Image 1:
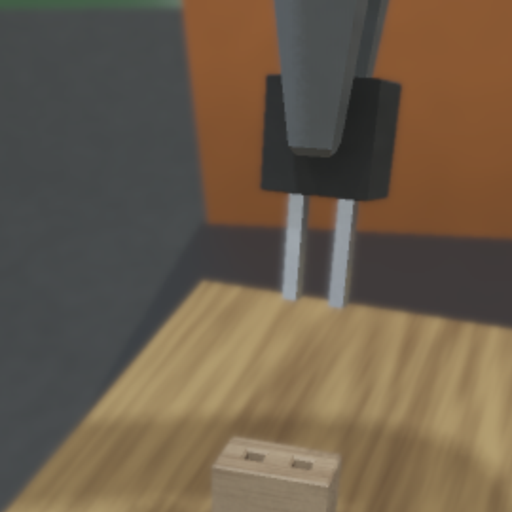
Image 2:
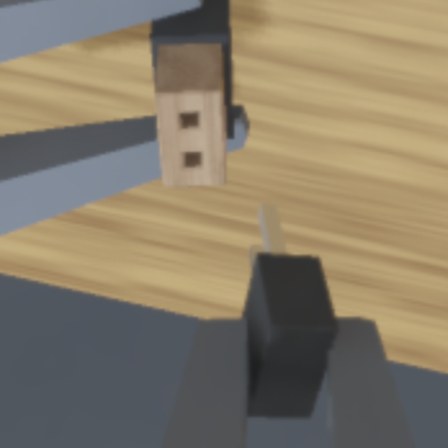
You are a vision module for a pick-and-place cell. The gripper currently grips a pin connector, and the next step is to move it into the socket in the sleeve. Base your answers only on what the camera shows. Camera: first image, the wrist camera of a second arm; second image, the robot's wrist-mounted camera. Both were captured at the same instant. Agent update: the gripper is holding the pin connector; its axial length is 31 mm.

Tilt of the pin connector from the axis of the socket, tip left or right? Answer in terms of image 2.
left
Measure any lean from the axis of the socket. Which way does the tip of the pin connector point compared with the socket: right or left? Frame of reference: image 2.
Left
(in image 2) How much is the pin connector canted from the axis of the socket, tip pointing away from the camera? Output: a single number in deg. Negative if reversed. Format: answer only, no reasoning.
0
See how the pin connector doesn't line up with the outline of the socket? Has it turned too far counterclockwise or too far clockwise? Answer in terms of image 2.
clockwise
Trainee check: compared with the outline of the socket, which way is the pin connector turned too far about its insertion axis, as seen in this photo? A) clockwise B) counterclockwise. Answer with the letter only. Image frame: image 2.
A
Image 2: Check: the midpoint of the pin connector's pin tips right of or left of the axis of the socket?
right
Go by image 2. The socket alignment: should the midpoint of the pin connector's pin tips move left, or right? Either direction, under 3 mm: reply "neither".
left
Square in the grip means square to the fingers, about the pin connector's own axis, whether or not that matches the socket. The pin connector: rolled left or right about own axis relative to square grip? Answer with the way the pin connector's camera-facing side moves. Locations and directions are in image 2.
right
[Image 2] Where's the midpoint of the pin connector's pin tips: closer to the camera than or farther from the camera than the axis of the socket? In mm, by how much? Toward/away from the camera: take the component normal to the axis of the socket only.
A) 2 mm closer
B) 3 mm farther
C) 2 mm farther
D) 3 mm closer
C
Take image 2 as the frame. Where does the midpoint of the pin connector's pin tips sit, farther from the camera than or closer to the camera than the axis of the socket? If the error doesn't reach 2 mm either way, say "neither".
neither
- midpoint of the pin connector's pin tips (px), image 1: (314, 302)
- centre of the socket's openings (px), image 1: (278, 458)
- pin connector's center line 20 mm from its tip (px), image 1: (327, 164)
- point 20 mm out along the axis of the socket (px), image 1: (284, 340)
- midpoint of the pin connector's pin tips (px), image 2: (262, 230)
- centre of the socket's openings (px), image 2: (191, 141)
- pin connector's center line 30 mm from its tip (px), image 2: (291, 369)
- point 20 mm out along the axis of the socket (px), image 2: (189, 212)
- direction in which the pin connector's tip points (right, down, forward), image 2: [-0.14, -0.61, 0.78]
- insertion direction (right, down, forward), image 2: [-0.04, -0.61, 0.79]
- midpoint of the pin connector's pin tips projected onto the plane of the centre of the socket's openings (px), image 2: (257, 148)
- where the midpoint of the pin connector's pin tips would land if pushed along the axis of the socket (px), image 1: (305, 431)
